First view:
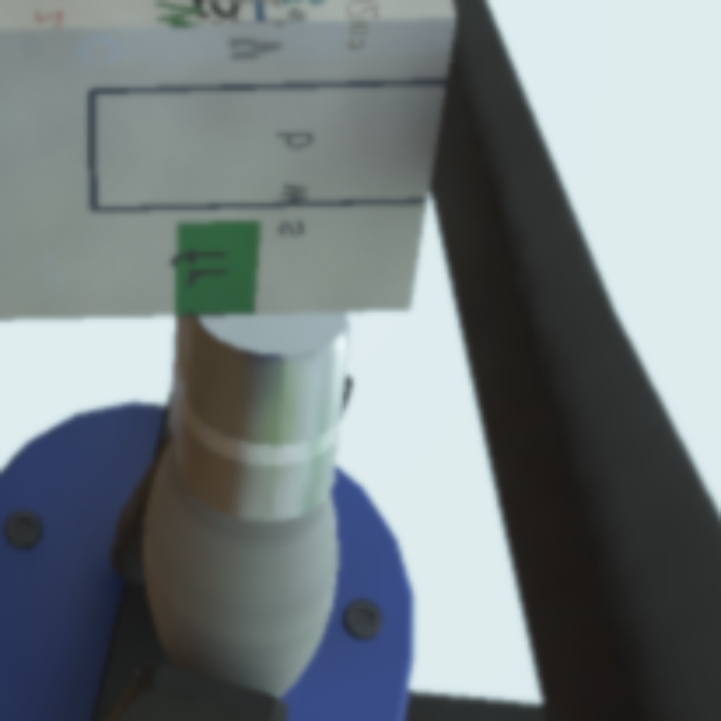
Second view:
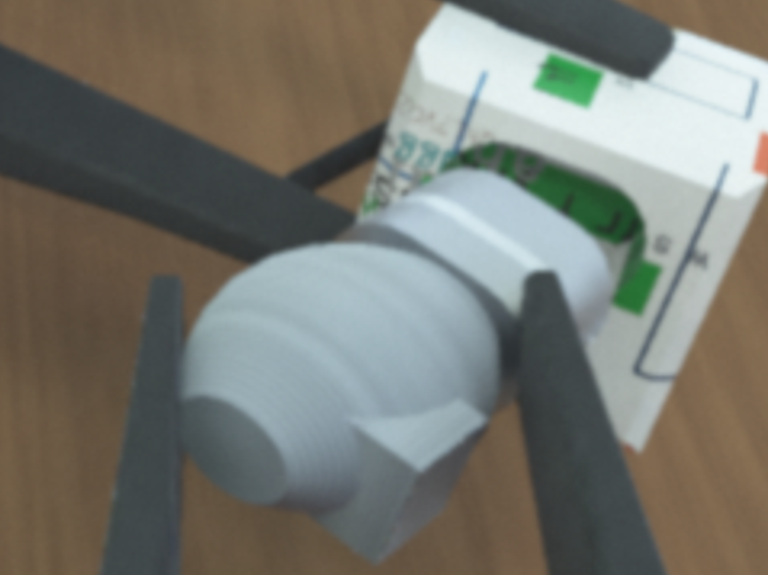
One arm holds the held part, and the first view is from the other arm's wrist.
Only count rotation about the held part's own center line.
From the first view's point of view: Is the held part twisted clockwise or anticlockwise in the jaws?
anticlockwise
